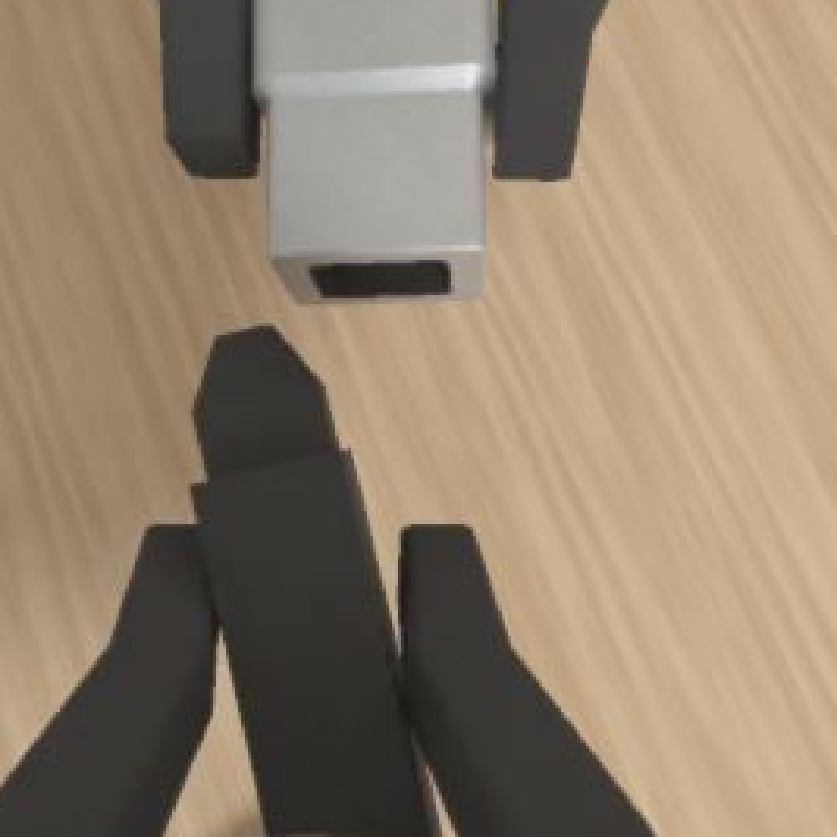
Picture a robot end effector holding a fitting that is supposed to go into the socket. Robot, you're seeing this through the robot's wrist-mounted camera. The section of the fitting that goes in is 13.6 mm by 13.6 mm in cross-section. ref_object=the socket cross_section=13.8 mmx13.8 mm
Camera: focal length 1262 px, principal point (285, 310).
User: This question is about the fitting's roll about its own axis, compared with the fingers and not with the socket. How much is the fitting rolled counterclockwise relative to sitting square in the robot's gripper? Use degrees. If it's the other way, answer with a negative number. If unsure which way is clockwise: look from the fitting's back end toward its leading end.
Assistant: 4.9
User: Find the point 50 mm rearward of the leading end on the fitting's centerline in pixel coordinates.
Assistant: (353, 799)
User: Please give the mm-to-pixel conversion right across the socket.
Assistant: 9.9
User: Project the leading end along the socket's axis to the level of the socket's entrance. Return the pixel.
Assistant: (246, 305)
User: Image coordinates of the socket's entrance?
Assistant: (382, 280)
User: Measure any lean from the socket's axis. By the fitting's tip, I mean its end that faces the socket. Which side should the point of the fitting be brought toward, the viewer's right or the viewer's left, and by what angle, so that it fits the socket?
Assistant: The viewer's right, 13.1°
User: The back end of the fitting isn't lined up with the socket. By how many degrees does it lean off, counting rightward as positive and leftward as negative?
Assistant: +13.1°
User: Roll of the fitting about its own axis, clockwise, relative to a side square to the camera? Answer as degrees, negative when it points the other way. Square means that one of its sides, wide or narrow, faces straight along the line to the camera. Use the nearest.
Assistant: -6.3
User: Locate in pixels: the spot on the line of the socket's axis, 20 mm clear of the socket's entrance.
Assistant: (385, 479)
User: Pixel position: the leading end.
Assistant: (245, 332)
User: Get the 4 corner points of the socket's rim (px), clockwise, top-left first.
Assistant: (305, 265), (449, 259), (452, 294), (322, 298)
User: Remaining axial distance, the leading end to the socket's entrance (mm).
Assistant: 3.1 mm
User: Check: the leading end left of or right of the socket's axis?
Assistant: Left
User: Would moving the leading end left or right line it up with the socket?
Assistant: Right
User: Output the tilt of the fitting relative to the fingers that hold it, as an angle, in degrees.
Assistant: 49.4 degrees
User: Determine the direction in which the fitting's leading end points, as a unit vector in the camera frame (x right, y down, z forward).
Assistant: [-0.23, -0.97, 0.13]
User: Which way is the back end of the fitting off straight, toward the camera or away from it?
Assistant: Away from the camera, by 6.0°.
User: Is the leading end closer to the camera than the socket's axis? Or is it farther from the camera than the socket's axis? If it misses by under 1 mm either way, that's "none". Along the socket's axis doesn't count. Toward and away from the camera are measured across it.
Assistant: Farther
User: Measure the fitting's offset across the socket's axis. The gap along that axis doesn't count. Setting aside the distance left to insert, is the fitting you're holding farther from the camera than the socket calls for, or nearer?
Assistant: Farther
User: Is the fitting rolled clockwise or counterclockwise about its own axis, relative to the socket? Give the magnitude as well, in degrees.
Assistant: Clockwise, 1.9 degrees
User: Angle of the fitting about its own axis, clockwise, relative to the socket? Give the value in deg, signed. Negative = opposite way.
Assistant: 1.9
